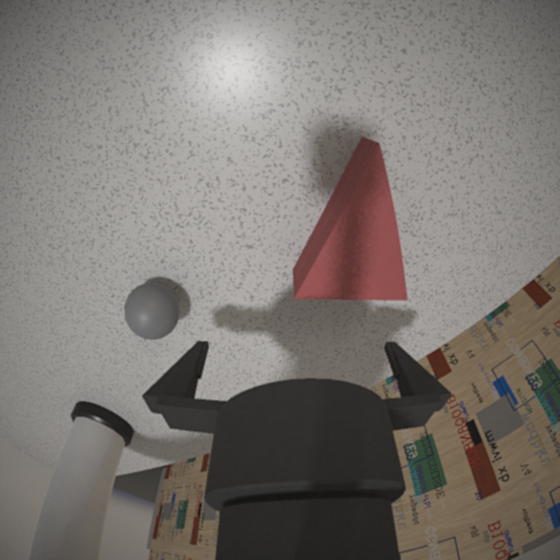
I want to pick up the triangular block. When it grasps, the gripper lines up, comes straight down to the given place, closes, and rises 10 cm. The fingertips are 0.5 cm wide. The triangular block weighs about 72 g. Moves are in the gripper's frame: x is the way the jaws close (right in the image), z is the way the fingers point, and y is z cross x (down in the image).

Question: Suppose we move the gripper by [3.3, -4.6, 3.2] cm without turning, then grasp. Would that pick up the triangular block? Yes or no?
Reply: Yes

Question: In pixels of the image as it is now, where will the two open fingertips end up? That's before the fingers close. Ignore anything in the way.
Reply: [271, 239] and [436, 245]
